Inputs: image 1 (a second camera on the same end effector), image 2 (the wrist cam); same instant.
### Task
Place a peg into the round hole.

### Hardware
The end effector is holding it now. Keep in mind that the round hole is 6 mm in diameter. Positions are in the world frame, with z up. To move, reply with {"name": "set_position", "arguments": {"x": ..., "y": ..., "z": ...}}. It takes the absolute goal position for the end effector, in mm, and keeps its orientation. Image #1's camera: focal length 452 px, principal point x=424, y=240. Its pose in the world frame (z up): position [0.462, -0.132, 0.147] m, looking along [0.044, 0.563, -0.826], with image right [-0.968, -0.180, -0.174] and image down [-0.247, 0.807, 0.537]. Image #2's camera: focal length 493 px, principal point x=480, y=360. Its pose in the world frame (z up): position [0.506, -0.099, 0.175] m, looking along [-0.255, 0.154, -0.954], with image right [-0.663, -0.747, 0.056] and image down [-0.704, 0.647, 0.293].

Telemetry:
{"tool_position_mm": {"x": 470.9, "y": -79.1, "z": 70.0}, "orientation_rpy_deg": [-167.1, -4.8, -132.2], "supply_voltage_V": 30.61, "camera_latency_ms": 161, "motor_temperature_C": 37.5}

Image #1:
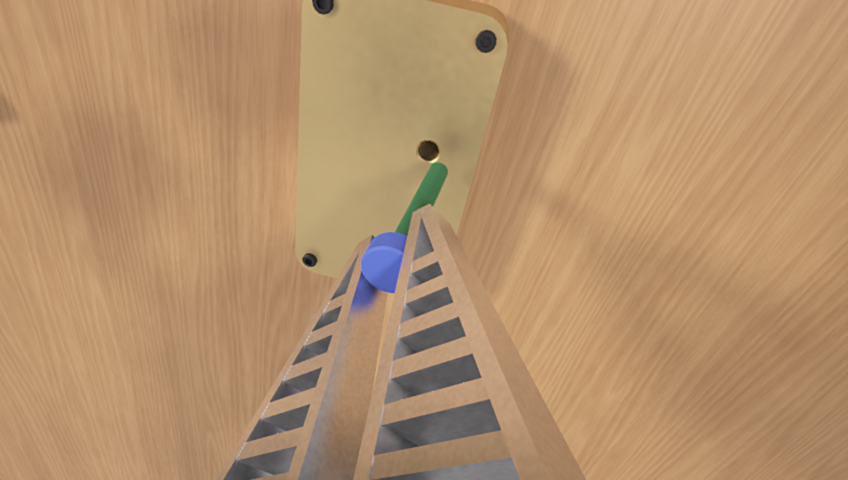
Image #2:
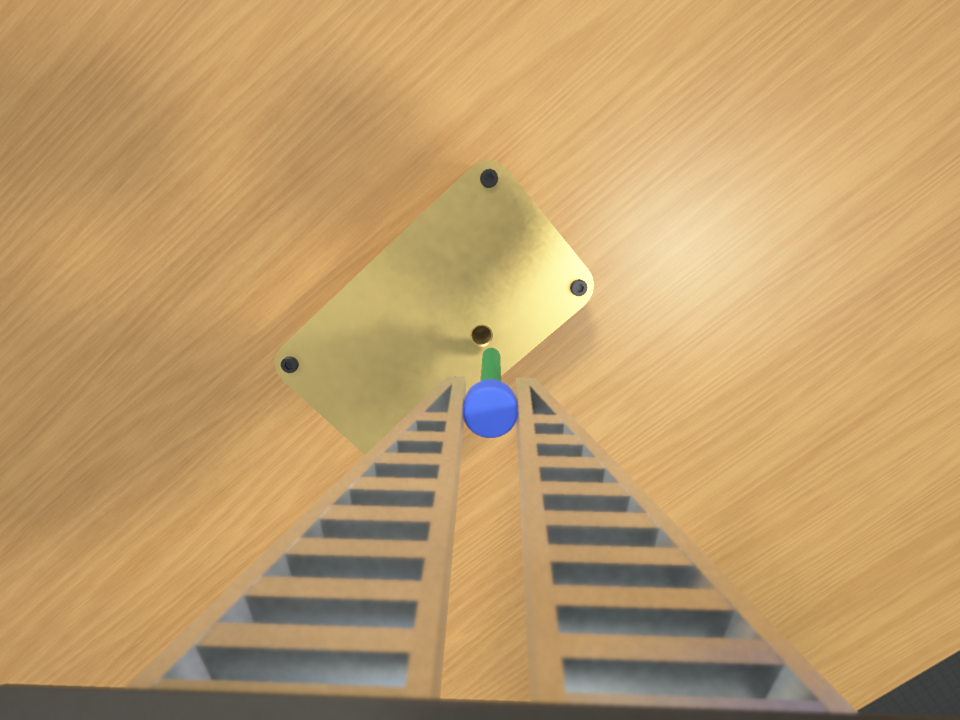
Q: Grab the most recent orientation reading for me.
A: [-167.1, -4.8, -132.2]
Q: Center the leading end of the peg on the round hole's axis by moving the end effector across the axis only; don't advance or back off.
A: {"name": "set_position", "arguments": {"x": 475.4, "y": -80.0, "z": 70.0}}
